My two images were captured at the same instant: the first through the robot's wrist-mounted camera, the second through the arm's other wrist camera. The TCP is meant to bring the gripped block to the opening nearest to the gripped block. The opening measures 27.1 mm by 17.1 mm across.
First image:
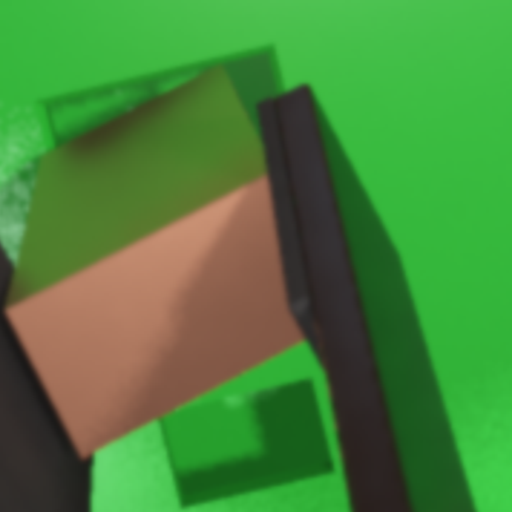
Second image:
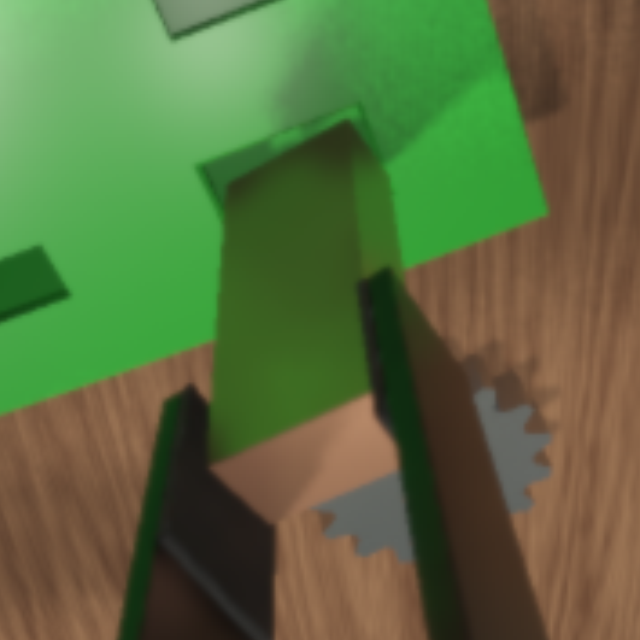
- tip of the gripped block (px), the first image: [157, 158]
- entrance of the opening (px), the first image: [172, 149]
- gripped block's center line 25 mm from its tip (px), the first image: [163, 207]
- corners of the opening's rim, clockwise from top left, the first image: [43, 107], [267, 53], [302, 192], [78, 245]
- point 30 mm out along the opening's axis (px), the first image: [150, 221]
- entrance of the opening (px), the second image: [296, 180]
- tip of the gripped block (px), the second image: [307, 179]
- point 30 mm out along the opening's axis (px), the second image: [321, 284]
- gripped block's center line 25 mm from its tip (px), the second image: [311, 273]
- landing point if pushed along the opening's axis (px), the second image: [306, 174]
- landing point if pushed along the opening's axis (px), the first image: [158, 155]
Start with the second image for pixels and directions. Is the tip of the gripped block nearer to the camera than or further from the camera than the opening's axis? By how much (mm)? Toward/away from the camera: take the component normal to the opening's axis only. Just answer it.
0.5 mm nearer
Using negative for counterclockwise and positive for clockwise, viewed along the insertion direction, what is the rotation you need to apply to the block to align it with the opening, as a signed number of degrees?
+12.7°
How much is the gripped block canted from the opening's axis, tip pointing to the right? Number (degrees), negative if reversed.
6.4
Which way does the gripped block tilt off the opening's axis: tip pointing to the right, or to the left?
right
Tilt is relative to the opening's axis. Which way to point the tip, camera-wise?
Away from the camera.
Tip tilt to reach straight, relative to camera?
2.0° away from the camera.
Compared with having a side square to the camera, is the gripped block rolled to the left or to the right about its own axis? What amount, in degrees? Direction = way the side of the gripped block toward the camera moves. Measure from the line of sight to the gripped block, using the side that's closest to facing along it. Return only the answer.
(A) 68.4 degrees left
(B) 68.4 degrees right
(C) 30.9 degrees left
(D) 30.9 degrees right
C
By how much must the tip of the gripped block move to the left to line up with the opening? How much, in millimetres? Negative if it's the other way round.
1.8
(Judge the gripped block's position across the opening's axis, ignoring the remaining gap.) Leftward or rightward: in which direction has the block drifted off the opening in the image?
Rightward
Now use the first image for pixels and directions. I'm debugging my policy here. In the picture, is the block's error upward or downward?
Downward
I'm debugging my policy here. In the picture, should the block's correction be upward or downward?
Upward
